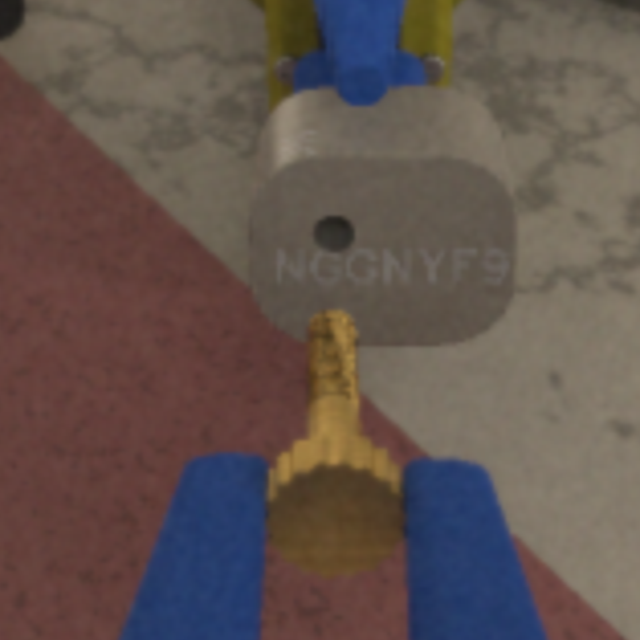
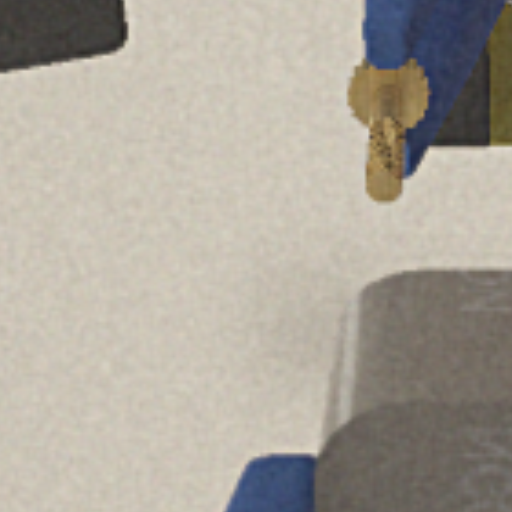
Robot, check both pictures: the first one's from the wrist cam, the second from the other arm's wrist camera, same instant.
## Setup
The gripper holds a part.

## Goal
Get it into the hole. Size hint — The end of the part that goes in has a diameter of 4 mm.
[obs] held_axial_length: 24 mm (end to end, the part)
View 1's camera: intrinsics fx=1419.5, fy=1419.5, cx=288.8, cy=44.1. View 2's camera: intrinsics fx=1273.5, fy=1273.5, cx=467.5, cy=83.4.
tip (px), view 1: (331,328)
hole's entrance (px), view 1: (333,234)
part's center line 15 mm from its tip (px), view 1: (333,441)
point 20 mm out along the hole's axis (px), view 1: (331,350)
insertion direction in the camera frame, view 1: [0.04, -0.39, 0.92]
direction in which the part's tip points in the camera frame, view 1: [0.02, -0.36, 0.93]
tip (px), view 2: (384,188)
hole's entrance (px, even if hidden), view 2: (440,350)
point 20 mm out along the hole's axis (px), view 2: (444,219)
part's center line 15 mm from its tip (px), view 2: (387,120)
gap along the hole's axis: 26.0 mm
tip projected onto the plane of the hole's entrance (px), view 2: (366,351)
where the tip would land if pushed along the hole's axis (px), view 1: (334,178)

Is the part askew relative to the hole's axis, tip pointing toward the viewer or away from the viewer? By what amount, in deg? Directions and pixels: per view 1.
2.0° away

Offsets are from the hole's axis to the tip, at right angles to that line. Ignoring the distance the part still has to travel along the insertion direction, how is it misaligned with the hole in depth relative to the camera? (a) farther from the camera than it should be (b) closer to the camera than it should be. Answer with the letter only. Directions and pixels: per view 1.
b

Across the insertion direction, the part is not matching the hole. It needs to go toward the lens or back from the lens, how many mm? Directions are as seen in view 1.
Back from the lens, 6.3 mm.

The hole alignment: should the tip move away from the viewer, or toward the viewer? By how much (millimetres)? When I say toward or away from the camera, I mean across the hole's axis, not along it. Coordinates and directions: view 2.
0.6 mm toward

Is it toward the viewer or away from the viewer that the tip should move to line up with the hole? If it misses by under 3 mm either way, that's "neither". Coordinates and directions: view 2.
neither

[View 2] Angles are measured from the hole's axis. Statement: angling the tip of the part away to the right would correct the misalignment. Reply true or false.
false
